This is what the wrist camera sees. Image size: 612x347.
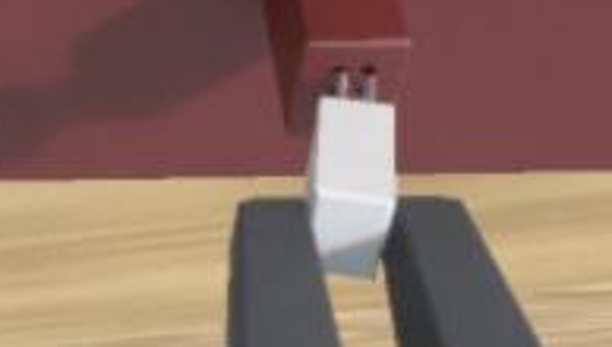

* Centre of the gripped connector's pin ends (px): [350, 101]
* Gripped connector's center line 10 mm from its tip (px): [348, 170]
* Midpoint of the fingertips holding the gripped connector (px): [342, 216]
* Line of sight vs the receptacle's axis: 46.7°
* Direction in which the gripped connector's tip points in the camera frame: [0.21, -0.64, 0.74]
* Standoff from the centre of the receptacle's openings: 1.0 mm
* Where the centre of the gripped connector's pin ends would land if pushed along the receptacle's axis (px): [348, 94]
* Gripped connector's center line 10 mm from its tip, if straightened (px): [369, 185]
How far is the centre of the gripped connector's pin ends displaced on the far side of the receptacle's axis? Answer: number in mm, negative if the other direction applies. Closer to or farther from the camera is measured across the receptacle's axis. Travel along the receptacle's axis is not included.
0.2
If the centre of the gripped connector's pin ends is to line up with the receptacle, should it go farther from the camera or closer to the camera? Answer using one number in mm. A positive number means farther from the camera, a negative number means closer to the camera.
-0.2
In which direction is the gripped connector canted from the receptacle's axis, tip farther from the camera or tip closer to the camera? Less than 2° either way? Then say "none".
Farther
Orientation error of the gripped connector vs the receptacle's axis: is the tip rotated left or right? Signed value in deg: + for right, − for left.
8.1
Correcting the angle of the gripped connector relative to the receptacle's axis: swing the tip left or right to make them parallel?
Left
